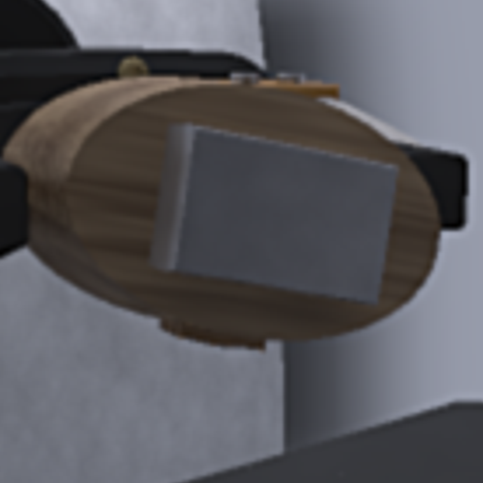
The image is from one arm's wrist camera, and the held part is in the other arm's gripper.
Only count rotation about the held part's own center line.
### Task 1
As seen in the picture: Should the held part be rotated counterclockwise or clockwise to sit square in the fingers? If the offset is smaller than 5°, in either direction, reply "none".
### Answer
counterclockwise
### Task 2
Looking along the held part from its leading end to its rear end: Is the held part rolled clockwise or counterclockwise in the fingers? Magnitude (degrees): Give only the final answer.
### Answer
11.0° clockwise
